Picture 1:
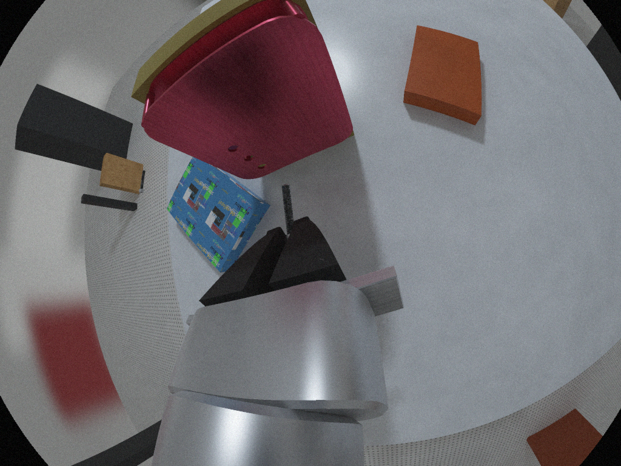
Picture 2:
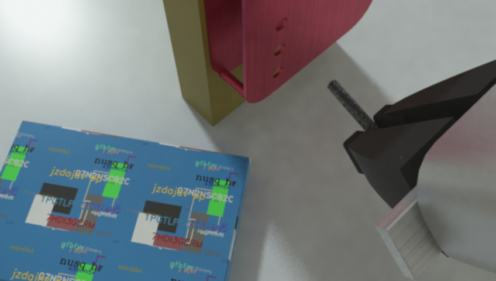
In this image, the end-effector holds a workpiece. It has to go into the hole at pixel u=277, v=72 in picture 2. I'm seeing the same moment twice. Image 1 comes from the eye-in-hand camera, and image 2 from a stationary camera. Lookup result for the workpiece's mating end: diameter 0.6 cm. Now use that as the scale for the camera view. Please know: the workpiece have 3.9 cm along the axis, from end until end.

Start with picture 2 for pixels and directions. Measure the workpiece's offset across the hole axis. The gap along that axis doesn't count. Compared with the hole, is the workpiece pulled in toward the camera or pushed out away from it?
Pushed out

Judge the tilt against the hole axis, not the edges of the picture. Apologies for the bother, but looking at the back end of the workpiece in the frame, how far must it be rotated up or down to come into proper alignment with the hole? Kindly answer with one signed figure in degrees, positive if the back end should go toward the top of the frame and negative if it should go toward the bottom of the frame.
+8°

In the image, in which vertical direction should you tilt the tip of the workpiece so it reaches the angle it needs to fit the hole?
Down

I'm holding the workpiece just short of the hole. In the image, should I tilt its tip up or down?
Down

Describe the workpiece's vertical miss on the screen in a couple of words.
Too far up

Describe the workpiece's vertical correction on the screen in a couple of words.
Move it down

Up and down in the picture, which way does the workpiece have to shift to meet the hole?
Down

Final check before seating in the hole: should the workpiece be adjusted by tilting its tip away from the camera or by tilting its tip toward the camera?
It should be adjusted by tilting its tip 5° toward the camera.
